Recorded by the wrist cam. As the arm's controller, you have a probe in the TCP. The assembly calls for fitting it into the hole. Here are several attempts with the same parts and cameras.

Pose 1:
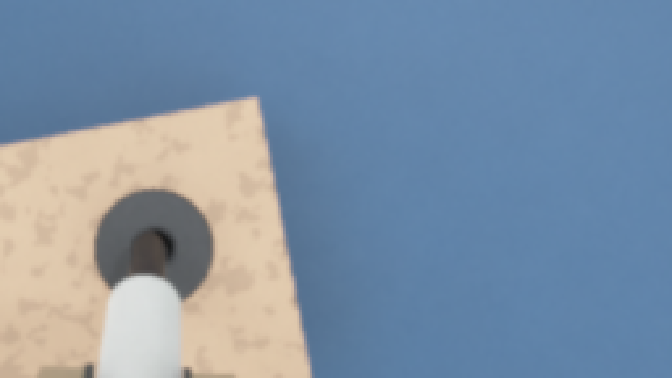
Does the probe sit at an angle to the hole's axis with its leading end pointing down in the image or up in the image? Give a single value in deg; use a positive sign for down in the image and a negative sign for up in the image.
-20.8
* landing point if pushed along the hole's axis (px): x=151, y=229
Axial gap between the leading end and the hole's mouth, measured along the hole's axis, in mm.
Unclear from nearly end-on: about 0 to 8 mm. A look from the side would settle it.

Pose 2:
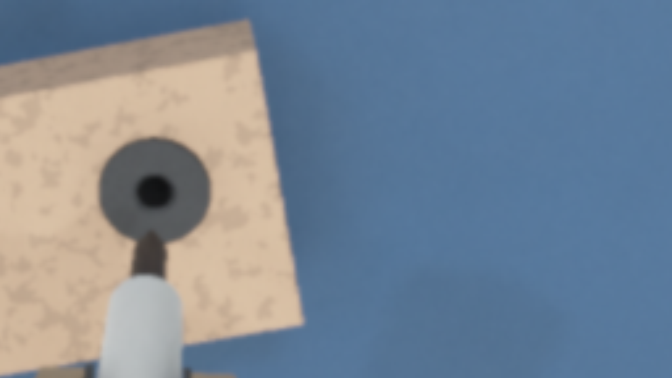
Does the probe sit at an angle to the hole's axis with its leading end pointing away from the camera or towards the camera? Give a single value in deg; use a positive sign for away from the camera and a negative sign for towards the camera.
0.0
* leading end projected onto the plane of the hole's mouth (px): x=154, y=195
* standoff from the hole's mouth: 16.5 mm

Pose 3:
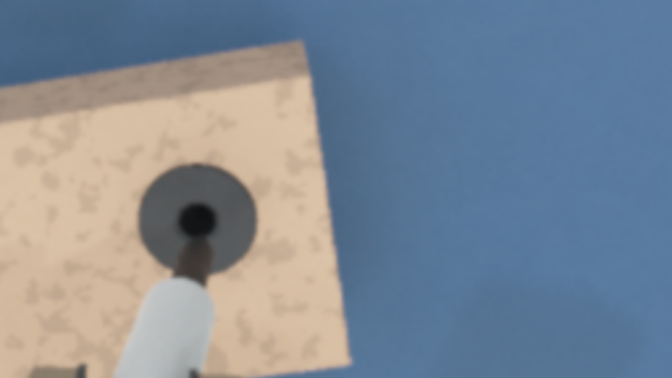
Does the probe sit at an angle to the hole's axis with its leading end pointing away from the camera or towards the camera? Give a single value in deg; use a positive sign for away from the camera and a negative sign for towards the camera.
0.0
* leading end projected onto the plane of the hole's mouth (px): x=204, y=224
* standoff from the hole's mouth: 4.7 mm

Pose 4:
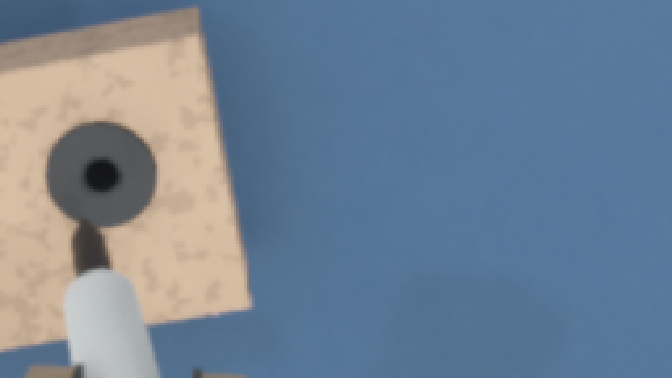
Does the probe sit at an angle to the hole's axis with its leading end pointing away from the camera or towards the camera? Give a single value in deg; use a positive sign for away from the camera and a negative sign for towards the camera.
-0.2
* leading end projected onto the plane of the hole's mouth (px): x=92, y=176
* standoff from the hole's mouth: 20.7 mm

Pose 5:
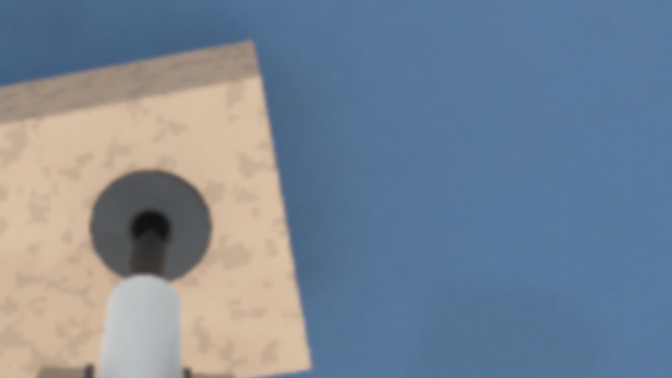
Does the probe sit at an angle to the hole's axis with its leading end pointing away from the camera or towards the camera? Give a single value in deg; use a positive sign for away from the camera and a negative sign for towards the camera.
0.0
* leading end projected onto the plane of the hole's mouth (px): x=150, y=230
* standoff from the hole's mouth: 0.1 mm
